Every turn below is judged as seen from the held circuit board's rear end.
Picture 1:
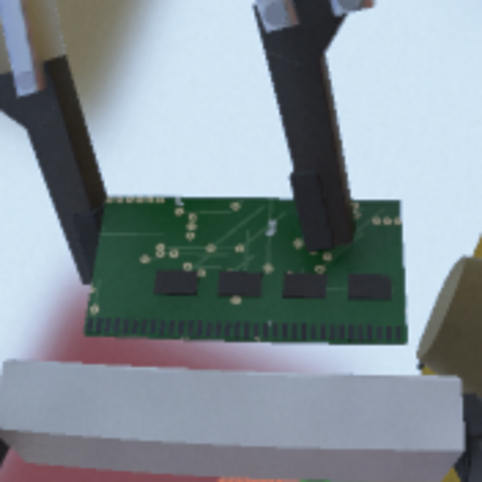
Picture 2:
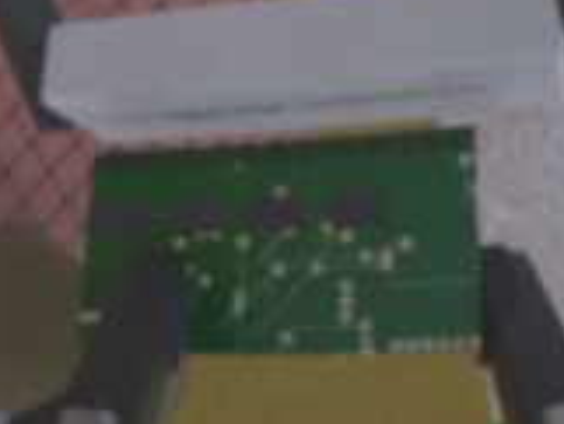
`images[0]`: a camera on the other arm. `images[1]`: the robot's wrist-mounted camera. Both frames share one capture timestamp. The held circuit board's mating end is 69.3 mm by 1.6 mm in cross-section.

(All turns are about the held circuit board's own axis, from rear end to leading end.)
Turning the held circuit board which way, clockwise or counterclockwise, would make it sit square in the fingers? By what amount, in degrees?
Clockwise, 17°

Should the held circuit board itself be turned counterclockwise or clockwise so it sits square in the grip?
Clockwise
